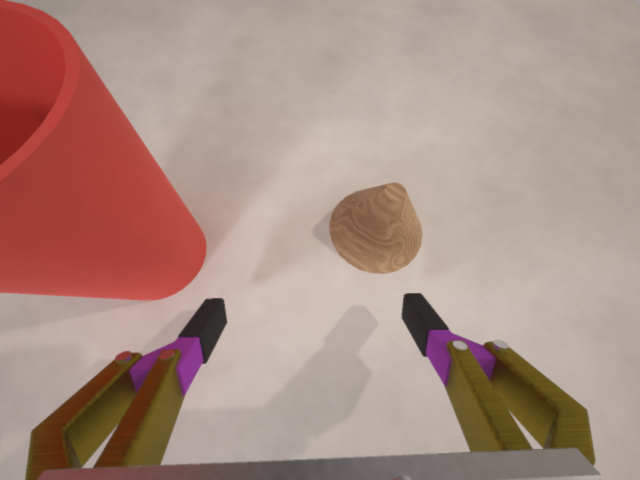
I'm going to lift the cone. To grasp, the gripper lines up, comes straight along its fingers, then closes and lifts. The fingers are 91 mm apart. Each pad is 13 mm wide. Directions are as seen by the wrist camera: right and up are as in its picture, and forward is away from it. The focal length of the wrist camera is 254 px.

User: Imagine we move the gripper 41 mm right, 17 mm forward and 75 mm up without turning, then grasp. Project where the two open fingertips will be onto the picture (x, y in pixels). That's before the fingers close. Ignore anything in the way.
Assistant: (307, 173) and (462, 171)

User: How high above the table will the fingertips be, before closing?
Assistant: 37 mm

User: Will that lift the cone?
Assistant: No
